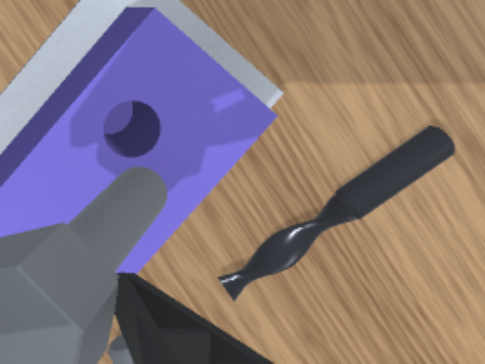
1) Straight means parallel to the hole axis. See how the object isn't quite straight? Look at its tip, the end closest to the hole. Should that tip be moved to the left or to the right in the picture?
Left
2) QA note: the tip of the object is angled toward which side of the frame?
Right
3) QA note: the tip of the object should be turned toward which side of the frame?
Left
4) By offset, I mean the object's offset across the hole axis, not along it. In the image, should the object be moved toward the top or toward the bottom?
Top
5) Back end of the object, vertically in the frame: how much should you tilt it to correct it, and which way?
3°, up
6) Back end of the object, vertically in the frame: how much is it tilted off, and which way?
3°, down
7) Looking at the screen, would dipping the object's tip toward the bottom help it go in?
Yes
